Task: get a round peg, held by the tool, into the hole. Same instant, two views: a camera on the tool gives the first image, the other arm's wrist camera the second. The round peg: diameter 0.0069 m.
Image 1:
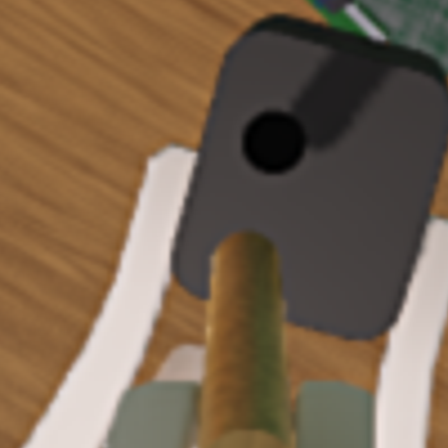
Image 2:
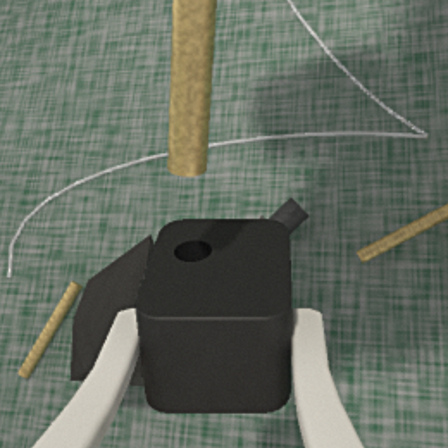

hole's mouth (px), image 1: (273, 142)
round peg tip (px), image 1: (246, 264)
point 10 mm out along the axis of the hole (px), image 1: (266, 157)
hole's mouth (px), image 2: (192, 250)
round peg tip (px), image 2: (187, 168)
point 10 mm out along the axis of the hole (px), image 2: (190, 208)
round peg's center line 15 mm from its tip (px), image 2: (191, 86)
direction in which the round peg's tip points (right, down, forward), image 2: [-0.10, 0.92, 0.37]
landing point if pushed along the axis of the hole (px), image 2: (194, 276)
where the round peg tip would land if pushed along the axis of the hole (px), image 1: (266, 215)
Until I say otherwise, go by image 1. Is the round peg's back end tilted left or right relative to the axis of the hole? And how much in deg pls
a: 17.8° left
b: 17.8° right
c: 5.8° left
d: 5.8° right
d
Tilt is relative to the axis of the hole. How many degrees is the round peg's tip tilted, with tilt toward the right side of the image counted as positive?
-5.8°
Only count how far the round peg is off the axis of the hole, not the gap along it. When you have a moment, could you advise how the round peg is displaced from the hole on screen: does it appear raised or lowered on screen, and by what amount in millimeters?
Lowered, 8.6 mm
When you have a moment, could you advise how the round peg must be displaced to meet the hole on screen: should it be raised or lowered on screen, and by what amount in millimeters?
Raised, 8.6 mm
